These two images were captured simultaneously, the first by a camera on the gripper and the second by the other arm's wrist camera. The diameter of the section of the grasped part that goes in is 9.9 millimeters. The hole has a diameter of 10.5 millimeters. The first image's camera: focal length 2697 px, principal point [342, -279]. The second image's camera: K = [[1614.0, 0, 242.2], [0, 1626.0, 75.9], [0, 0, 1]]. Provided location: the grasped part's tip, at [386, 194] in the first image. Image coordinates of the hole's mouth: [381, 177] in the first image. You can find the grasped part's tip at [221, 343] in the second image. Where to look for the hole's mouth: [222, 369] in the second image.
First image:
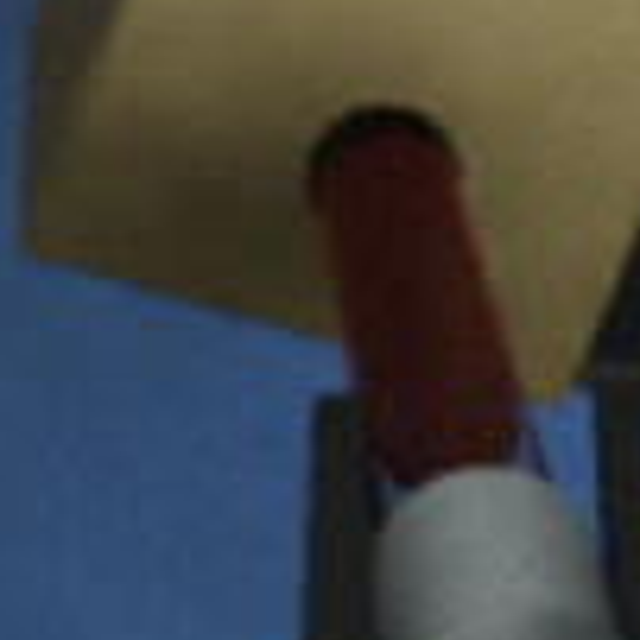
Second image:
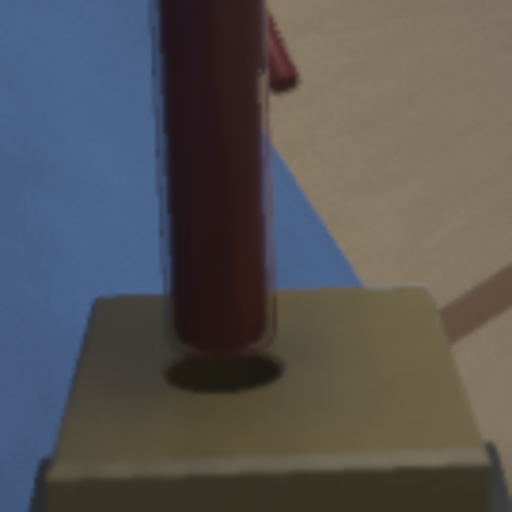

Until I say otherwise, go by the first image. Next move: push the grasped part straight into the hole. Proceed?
Yes. It's lined up and straight, so push it straight in.
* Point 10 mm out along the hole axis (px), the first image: [398, 245]
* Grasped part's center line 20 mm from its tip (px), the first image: [423, 340]
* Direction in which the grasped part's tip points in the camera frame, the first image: [-0.10, -0.28, 0.96]
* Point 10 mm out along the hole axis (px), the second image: [217, 260]
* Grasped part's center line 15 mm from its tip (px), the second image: [214, 177]
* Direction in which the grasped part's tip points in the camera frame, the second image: [0.04, 0.98, 0.20]
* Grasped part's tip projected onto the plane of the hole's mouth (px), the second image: [222, 369]
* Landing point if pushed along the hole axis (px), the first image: [382, 178]
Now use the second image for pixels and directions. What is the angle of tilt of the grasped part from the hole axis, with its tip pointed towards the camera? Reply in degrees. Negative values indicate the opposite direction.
0.1
